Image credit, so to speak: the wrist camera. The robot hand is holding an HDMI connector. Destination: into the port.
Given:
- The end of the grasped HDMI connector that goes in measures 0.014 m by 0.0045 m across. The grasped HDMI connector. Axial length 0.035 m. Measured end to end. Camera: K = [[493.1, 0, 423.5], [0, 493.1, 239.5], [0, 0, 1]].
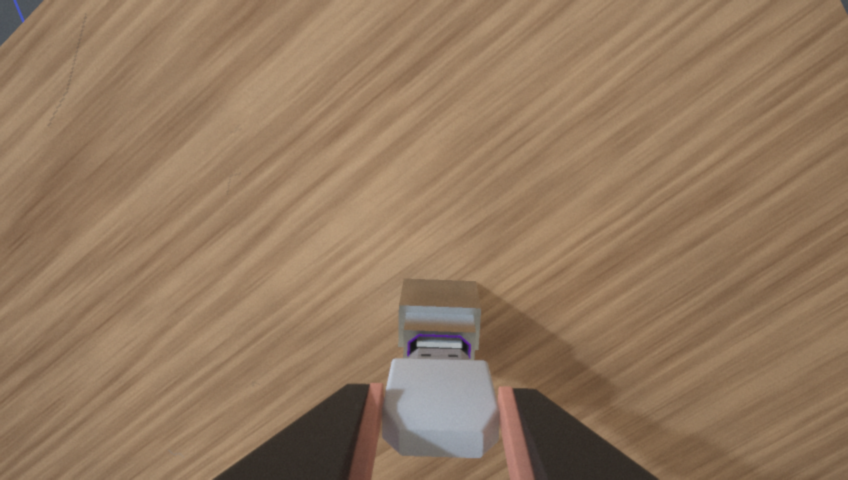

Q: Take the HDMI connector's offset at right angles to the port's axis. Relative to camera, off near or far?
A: Near
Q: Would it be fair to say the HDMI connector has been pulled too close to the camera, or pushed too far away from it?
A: pulled
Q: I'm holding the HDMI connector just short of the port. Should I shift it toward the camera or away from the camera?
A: I should shift it away from the camera.
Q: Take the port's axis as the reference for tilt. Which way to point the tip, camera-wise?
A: Toward the camera.
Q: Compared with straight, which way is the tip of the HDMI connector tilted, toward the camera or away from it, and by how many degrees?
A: Away from the camera, 7°
